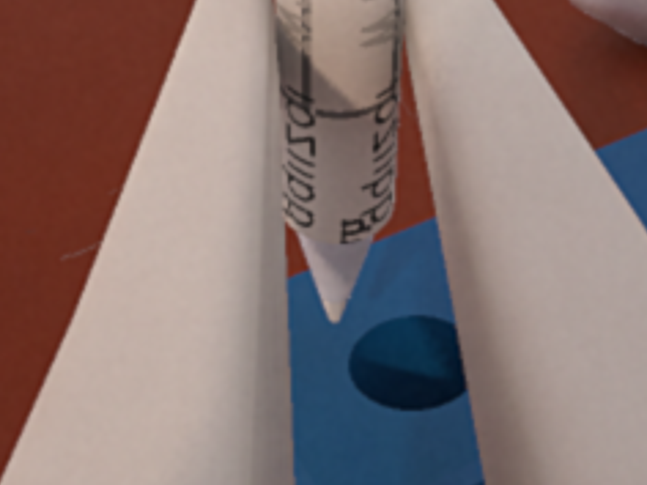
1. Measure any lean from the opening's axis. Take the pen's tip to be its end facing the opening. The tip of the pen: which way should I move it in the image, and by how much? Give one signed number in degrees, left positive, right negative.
-6°
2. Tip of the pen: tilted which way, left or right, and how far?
6° to the left
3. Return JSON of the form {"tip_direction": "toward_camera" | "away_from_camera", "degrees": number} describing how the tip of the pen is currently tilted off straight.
{"tip_direction": "away_from_camera", "degrees": 12}
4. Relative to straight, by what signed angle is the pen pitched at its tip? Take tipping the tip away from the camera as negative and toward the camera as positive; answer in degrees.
-12°
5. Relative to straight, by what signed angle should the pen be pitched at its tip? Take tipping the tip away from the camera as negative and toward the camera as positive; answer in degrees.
+12°
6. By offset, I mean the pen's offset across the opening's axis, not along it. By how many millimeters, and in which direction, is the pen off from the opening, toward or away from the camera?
0.8 mm toward the camera
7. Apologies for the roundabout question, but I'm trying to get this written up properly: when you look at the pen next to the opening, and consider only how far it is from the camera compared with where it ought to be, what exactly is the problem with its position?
It's too close to the camera
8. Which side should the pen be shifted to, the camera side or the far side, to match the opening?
The far side, 0.8 mm.
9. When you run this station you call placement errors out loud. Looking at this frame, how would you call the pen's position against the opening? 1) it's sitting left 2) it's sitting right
1
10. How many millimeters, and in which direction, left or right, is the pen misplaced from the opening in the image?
7.5 mm, left
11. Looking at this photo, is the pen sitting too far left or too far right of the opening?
It's sitting too far left.
